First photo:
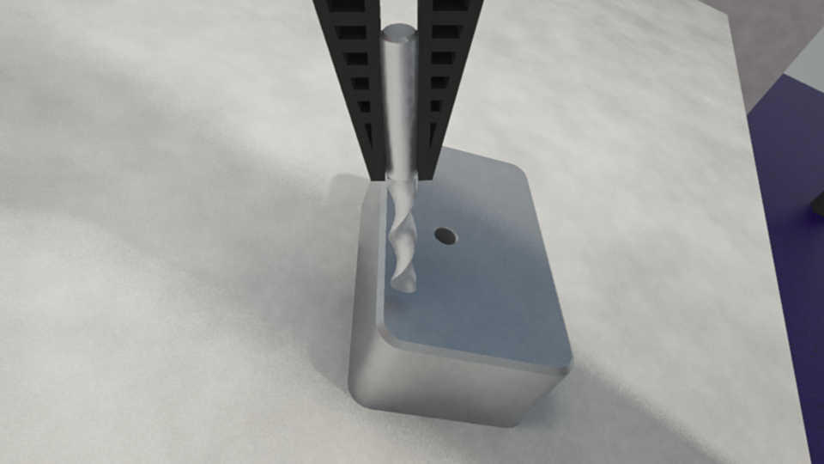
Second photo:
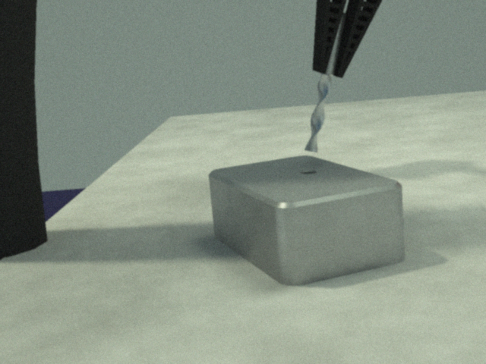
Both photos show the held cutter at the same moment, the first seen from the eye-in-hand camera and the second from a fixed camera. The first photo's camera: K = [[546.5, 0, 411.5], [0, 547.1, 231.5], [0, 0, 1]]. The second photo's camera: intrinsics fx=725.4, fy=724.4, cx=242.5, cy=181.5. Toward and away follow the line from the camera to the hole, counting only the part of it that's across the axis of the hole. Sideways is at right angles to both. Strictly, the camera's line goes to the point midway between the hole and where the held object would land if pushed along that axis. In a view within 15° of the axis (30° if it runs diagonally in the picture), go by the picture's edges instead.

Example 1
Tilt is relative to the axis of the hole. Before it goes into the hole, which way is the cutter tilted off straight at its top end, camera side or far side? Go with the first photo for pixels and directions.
Camera side
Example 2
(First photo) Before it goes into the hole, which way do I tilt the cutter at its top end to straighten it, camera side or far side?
Far side
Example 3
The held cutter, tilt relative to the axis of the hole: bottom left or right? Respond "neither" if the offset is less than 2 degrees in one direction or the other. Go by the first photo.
Right
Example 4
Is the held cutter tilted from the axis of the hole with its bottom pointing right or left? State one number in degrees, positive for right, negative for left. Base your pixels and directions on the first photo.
16
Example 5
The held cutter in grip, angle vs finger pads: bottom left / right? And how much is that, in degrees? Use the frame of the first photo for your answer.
0 degrees
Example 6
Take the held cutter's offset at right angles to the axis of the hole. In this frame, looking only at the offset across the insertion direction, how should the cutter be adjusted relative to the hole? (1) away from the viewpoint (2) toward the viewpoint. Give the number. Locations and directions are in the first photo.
1
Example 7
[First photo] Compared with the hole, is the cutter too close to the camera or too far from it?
Too close
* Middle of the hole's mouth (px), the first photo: [445, 235]
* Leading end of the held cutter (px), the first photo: [403, 287]
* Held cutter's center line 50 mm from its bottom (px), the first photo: [401, 159]
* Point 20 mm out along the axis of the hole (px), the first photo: [466, 195]
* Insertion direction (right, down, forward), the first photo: [-0.31, 0.68, 0.67]
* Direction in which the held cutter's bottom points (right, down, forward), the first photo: [0.00, 0.70, 0.71]
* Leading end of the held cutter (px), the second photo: [310, 151]
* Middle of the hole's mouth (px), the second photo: [309, 172]
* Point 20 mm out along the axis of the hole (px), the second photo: [306, 135]
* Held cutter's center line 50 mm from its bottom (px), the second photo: [328, 68]
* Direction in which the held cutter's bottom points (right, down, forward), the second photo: [-0.19, 0.98, 0.08]
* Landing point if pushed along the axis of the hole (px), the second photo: [311, 159]
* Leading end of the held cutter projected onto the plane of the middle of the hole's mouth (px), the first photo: [398, 296]
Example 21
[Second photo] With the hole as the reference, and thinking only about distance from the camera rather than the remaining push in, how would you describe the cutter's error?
Further from the camera than the target
